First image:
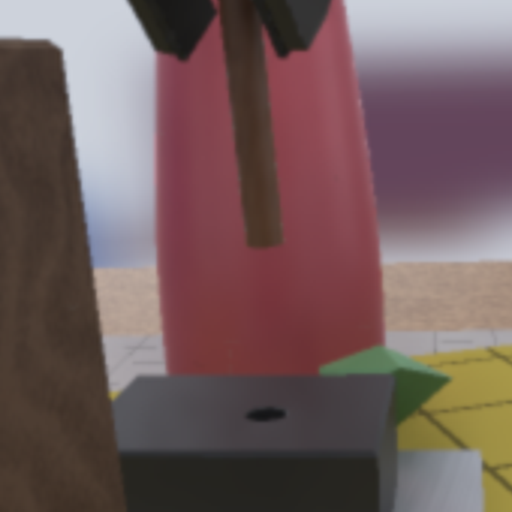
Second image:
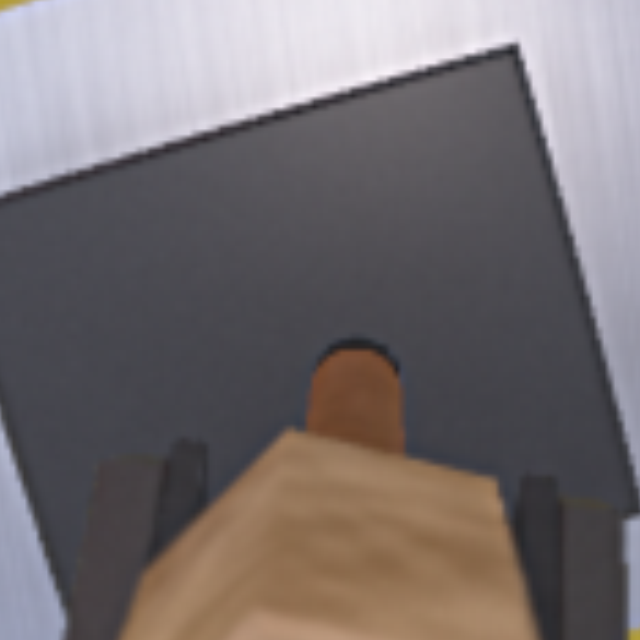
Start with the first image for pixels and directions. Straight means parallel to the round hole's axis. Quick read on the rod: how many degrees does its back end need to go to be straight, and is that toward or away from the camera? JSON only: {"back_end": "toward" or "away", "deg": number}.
{"back_end": "away", "deg": 4}
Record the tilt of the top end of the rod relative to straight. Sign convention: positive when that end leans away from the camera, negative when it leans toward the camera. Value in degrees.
-4°
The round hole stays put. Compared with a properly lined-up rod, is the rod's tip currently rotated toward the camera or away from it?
The tip is rotated 4° away from the camera.
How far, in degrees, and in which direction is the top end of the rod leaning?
2° to the left
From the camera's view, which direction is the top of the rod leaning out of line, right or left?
Left
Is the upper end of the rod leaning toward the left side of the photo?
Yes
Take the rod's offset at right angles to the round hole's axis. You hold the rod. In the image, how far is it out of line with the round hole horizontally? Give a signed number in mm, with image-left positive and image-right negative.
-1.8 mm
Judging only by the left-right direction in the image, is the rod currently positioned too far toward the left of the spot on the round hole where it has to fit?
No
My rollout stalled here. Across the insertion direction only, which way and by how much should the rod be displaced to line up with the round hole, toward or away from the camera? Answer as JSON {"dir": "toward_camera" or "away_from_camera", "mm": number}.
{"dir": "toward_camera", "mm": 3.2}
